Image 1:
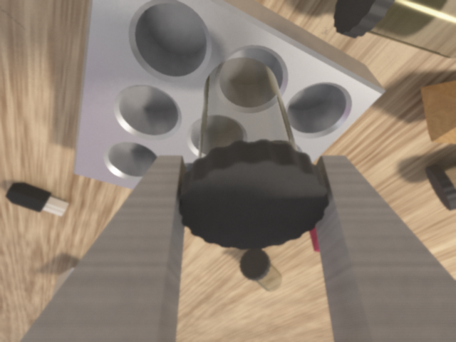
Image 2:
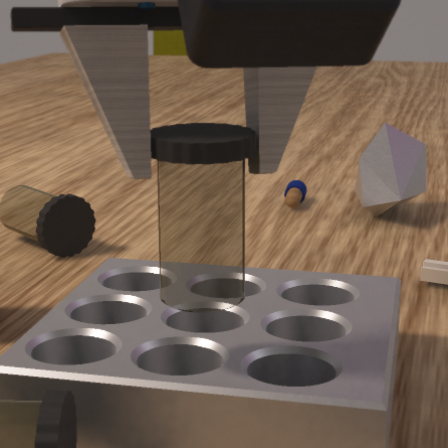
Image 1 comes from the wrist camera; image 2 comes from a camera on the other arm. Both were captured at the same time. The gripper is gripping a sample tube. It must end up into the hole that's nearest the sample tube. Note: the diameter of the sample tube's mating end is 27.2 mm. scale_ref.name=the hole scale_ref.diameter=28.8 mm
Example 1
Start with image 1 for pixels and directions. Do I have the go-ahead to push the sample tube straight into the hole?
No. Shift the sample tube 5 mm right and 9 mm away from the camera. Then guide it straight in.
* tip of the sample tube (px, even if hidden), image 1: [240, 92]
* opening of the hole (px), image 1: [251, 82]
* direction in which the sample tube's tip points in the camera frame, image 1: [-0.02, -0.72, 0.69]
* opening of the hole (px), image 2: [179, 355]
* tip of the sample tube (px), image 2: [202, 298]
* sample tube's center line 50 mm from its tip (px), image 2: [200, 144]
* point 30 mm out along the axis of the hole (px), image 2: [179, 268]
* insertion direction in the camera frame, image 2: [0.00, 0.97, 0.23]
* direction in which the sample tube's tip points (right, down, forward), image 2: [0.01, 0.97, 0.25]
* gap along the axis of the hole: 22 mm
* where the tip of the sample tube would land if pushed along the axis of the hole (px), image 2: [202, 362]
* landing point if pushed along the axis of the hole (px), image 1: [238, 65]
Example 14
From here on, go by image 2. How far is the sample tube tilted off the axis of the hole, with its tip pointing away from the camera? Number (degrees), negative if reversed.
0.9
